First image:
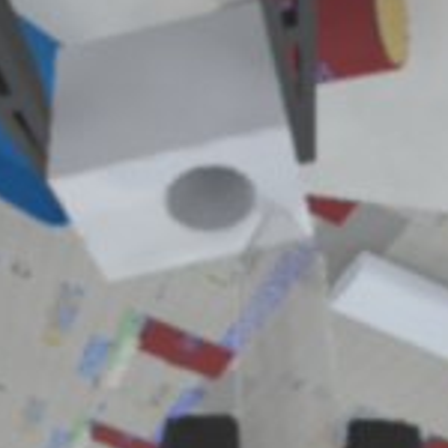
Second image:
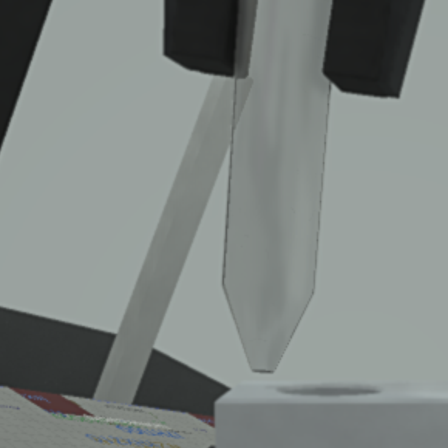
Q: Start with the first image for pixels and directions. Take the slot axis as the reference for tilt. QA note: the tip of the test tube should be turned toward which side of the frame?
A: Left
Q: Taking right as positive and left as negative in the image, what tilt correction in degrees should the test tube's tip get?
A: -5°
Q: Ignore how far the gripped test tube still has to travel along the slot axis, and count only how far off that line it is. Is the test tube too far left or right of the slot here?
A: right
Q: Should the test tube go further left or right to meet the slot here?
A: left
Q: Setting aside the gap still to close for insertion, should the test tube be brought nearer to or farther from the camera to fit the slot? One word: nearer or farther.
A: nearer
